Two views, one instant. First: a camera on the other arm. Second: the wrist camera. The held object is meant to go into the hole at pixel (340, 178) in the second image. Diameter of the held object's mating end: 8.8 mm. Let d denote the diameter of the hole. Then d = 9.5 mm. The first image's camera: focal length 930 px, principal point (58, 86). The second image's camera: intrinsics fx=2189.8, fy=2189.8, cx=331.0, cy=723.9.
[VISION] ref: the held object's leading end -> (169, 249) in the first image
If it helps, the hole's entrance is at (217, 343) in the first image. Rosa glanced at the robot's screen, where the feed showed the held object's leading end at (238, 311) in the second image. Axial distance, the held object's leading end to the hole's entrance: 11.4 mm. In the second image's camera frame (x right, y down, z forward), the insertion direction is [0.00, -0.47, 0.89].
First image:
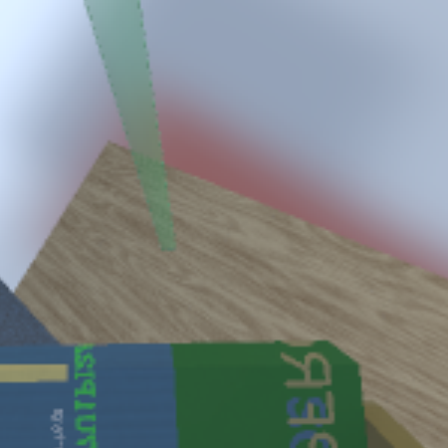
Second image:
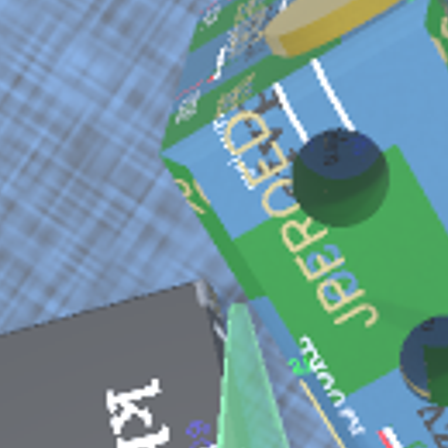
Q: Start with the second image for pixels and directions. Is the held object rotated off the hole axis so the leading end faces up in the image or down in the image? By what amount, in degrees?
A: up, 9°
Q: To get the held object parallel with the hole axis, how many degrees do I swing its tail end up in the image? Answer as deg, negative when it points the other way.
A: 9
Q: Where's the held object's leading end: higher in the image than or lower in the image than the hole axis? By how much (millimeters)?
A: lower, 9.5 mm
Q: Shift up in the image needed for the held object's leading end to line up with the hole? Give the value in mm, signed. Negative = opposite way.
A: 9.5
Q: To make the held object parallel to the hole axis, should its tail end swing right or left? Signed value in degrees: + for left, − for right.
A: 4
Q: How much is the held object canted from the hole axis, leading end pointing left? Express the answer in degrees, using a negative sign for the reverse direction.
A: 4
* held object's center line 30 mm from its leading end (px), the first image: (118, 27)
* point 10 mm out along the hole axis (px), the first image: (211, 249)
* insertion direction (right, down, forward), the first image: [0.02, 0.96, -0.28]
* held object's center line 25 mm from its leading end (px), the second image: (252, 445)
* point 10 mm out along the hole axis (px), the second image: (340, 205)
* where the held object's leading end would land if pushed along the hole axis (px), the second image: (242, 276)
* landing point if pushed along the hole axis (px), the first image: (173, 345)
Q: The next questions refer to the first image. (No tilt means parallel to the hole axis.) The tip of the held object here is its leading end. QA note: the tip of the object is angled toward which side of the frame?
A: Right
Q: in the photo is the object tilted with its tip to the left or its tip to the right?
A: right
